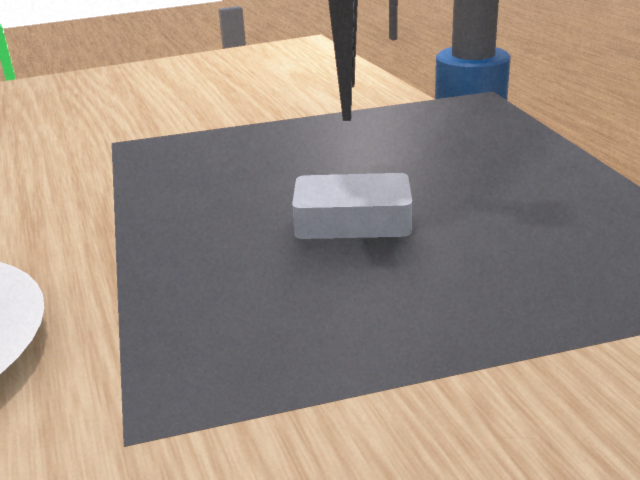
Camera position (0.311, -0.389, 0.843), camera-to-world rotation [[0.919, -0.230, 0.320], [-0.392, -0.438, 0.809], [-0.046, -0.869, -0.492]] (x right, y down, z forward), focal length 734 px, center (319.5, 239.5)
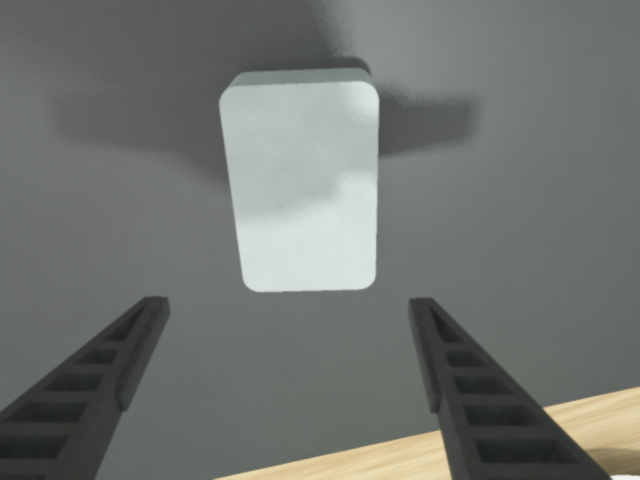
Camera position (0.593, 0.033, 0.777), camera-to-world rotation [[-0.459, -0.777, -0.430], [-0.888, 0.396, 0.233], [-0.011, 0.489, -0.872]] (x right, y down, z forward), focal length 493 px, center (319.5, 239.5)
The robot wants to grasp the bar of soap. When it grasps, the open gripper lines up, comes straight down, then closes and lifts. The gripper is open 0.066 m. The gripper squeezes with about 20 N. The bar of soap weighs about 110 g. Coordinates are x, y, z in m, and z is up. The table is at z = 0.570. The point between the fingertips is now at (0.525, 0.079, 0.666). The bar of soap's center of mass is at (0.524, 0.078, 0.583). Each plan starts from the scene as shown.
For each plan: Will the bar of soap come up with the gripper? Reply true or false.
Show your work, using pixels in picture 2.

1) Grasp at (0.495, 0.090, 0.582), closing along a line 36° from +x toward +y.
Open fingertips: (244, 220) and (373, 277)
Their height above the table: 0.012 m
Way in: a finger hits the bar of soap at (241, 230).
Answer: false

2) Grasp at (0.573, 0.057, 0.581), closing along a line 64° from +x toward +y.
Open fingertips: (205, 55) and (380, 51)
Their height above the table: 0.011 m
Way in: clear.
Between the pads: nothing. They close 0.005 m to the side of it.
Answer: false

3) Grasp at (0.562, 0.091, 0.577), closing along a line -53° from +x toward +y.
Open fingertips: (207, 184) and (265, 38)
Their height above the table: 0.007 m
Way in: clear.
The fingers overlap it by 0.019 m from their tips.
They meet a corner or a slope.
That's too steep for friction to hold.
Answer: false

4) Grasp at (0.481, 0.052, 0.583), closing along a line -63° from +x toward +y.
Open fingertips: (356, 289) and (452, 185)
Their height above the table: 0.013 m
Way in: clear.
The fingers overlap it by 0.013 m from their tips.
They only catch its edge, so the first finger pushes it aside.
Answer: false

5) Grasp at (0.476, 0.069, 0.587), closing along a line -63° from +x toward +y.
Open fingertips: (328, 315) and (419, 216)
Their height above the table: 0.017 m
Way in: clear.
The fingers overlap it by 0.009 m from their tips.
They meet a corner or a slope.
That's too steep for friction to hold.
Answer: false

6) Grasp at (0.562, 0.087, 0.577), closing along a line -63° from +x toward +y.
Open fingertips: (202, 175) and (288, 43)
Their height above the table: 0.007 m
Way in: clear.
The fingers overlap it by 0.019 m from their tips.
They meet a corner or a slope.
That's too steep for friction to hold.
Answer: false

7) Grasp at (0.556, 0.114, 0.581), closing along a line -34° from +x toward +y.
Open fingertips: (192, 227) and (191, 75)
Their height above the table: 0.011 m
Way in: clear.
Between the pads: nothing. They close 0.011 m to the side of it.
Answer: false
